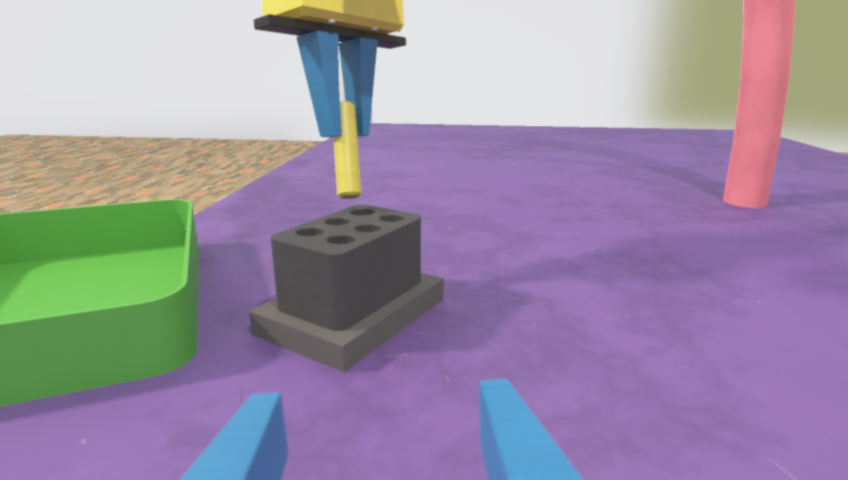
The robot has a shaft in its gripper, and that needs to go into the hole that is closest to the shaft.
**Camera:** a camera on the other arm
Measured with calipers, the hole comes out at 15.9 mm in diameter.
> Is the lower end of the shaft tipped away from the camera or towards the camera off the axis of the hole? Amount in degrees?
27.5° towards
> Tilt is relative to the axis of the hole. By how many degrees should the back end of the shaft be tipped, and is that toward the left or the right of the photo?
1.8°, toward the right.
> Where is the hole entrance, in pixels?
(362, 211)
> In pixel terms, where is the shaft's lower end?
(349, 196)
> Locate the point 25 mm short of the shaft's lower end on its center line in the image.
(346, 159)
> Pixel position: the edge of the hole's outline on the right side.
(374, 211)
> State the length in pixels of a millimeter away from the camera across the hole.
0.4
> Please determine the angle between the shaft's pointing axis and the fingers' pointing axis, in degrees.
17.9
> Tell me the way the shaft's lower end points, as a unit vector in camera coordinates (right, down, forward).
[0.09, 0.99, -0.14]
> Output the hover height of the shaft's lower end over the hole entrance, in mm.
10
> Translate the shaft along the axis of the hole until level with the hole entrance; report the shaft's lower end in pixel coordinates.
(350, 211)
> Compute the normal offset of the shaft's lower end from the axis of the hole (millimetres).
8
